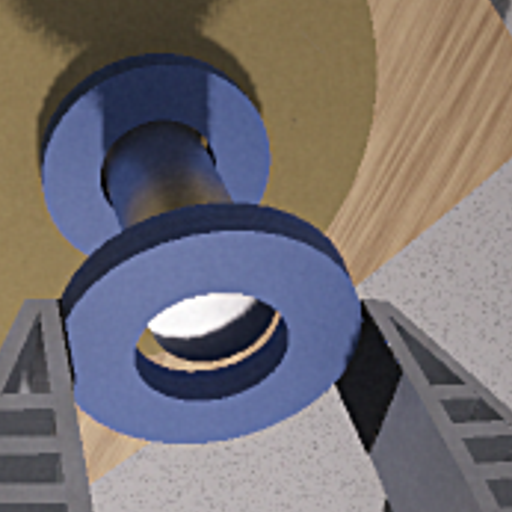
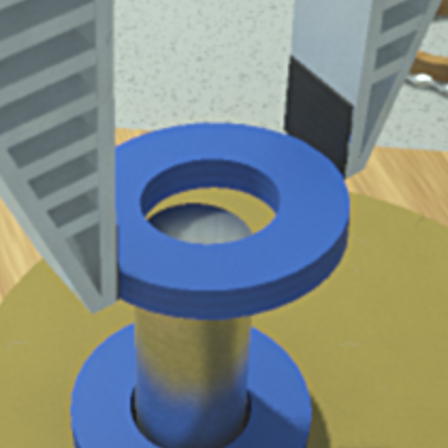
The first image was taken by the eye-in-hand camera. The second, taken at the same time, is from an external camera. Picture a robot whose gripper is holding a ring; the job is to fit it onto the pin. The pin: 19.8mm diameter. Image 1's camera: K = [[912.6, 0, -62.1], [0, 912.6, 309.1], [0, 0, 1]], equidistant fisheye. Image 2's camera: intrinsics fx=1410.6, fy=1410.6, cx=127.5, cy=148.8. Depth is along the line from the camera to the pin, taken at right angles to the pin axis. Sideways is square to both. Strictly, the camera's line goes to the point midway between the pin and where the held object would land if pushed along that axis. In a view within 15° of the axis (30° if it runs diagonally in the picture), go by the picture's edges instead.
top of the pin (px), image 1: (214,311)
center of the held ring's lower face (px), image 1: (205,320)
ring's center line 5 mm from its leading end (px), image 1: (211,345)
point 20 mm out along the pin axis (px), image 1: (249,403)
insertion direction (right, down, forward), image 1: [0.00, -0.60, 0.80]
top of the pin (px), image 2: (194,246)
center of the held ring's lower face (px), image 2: (210,229)
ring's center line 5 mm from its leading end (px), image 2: (210,204)
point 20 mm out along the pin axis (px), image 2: (197,156)
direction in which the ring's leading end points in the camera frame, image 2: [0.06, 0.82, 0.57]
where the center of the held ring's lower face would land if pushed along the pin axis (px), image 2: (210,244)
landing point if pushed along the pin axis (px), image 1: (200,305)
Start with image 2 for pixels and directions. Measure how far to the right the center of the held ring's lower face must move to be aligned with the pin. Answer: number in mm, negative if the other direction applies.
-2.5
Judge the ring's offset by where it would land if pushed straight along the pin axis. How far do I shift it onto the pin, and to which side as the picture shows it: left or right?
2.5 mm to the left
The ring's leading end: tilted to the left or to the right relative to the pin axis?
right
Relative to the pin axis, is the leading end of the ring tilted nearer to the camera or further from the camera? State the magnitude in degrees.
nearer, 8°
